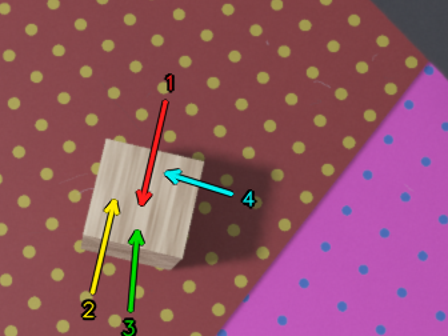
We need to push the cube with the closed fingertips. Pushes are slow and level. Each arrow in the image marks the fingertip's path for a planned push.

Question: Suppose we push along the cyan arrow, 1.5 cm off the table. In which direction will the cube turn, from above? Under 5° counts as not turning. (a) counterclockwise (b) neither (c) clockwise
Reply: a

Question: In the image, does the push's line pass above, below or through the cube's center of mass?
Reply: Above it

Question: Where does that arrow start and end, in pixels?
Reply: From [231, 193] to [167, 173]
